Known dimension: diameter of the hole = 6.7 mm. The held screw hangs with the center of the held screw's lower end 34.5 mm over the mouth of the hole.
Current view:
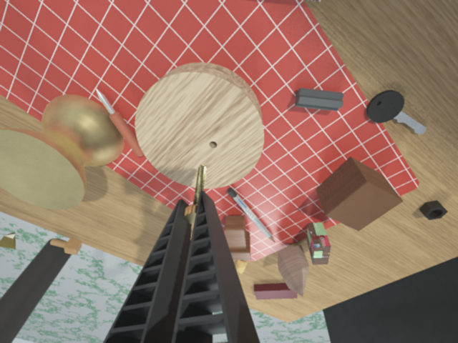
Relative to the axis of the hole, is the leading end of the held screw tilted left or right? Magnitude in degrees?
6° left
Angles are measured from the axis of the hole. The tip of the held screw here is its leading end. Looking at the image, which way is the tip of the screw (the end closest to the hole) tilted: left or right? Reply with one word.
left
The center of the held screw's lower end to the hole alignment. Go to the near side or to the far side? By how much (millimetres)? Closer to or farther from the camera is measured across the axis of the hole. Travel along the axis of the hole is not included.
1 mm to the far side
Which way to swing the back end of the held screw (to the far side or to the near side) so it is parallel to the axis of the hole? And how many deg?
11° to the near side
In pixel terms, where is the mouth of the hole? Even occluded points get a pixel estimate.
[213, 144]
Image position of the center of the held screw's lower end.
[202, 167]
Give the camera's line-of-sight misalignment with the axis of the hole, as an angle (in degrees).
31
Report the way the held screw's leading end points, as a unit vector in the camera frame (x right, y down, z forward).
[0.03, -0.76, 0.65]
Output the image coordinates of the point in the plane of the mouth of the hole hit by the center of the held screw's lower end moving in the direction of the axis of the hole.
[209, 143]
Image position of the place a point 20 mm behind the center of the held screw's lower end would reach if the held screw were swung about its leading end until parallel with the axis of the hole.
[197, 185]
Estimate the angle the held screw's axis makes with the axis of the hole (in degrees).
12
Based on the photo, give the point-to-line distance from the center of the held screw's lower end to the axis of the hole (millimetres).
4
